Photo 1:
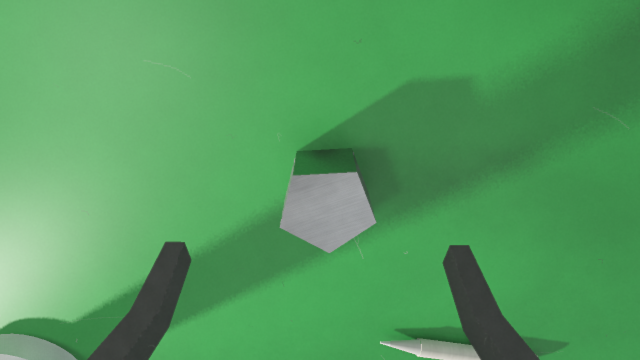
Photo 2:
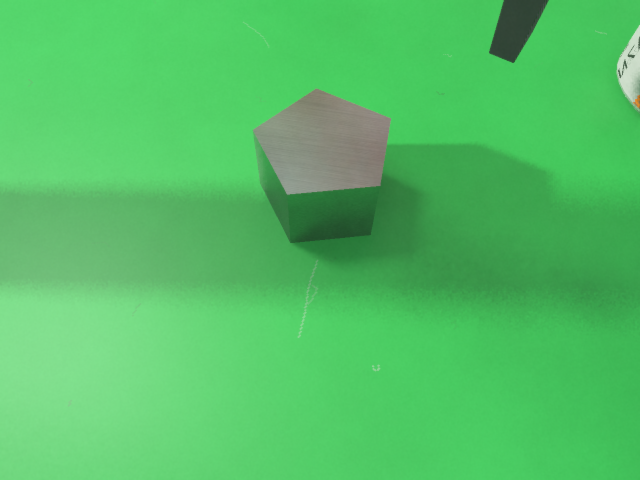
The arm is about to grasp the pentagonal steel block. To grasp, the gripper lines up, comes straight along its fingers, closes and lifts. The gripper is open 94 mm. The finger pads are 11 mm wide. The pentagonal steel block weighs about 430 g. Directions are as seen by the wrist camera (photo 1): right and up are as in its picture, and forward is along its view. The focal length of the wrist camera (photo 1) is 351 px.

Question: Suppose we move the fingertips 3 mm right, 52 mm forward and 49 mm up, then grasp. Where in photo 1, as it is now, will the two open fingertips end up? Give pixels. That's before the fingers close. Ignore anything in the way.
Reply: (231, 135) and (414, 137)

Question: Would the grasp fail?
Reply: Yes
